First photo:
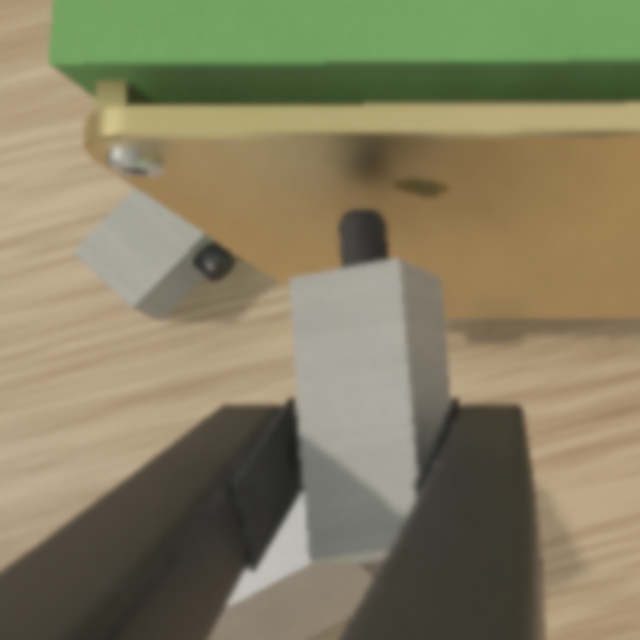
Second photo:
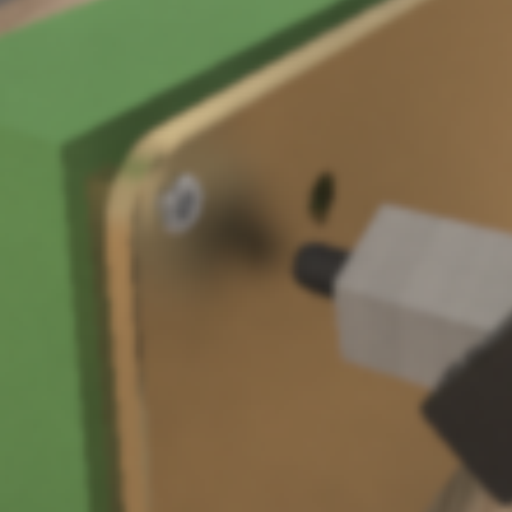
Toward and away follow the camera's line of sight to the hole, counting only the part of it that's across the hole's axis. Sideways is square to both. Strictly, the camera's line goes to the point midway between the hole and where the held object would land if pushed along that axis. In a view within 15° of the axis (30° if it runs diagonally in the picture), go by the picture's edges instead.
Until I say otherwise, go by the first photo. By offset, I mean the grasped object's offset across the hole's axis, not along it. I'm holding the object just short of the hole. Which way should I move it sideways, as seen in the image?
Right.
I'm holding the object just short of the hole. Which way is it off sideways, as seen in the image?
Left.
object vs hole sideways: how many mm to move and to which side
6.0 mm, right
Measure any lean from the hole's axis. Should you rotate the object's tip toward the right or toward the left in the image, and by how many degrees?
Toward the right, 6.6°
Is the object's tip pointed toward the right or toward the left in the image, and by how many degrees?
Toward the left, 6.6°
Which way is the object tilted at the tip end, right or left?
Left
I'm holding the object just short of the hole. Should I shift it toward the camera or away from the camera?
I should shift it toward the camera.
